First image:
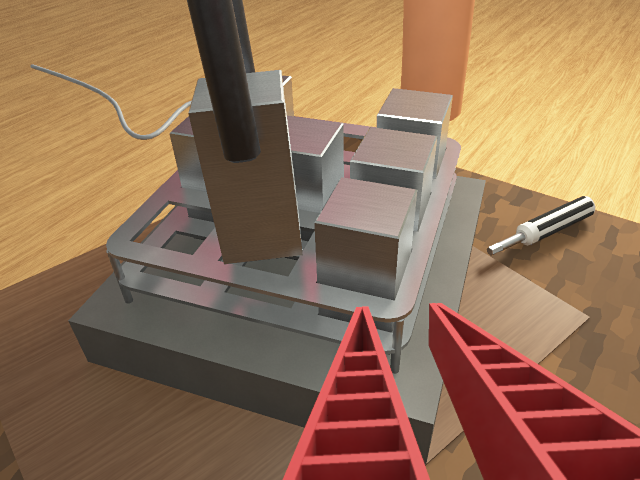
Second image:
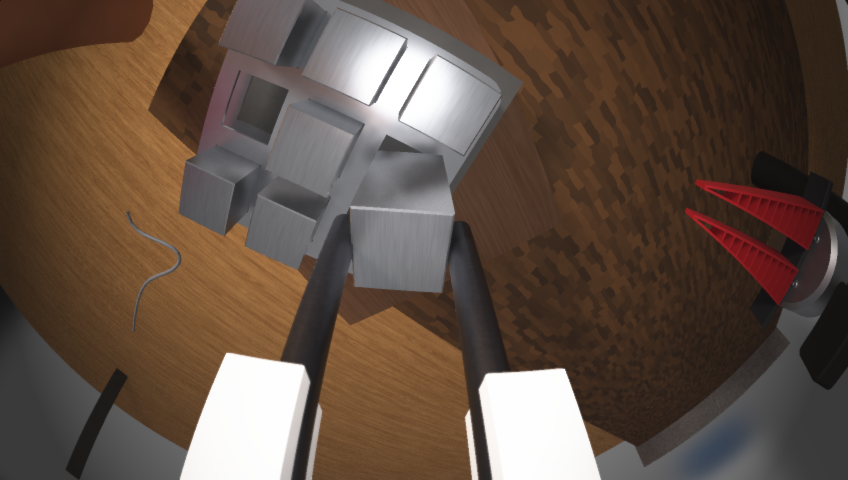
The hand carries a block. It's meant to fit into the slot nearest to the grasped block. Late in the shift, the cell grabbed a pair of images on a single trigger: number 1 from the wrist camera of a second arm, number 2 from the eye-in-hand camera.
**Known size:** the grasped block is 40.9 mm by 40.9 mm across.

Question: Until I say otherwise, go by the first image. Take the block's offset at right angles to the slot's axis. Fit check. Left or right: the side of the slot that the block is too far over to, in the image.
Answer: Left
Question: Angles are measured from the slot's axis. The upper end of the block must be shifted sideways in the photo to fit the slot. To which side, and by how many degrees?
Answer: Right, 2°
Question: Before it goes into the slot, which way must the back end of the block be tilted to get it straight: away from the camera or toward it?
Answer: The back end must be tilted 4° toward the camera.
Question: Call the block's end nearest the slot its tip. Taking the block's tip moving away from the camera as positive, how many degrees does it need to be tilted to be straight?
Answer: 4°
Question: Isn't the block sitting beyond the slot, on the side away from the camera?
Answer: No
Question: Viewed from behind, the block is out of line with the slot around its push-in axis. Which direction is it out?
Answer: Counterclockwise
